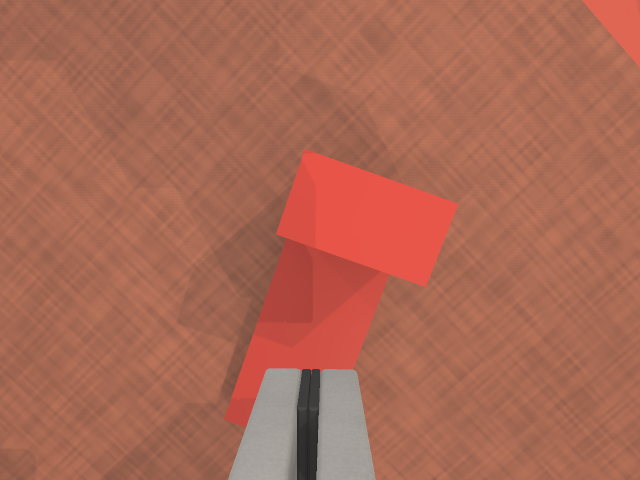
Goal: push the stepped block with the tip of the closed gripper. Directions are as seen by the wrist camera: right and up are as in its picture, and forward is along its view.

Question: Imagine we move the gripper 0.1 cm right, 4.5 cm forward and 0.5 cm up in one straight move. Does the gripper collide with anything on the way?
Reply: Yes.

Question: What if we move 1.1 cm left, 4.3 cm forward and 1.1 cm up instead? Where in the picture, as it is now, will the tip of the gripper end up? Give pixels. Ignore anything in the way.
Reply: (285, 331)
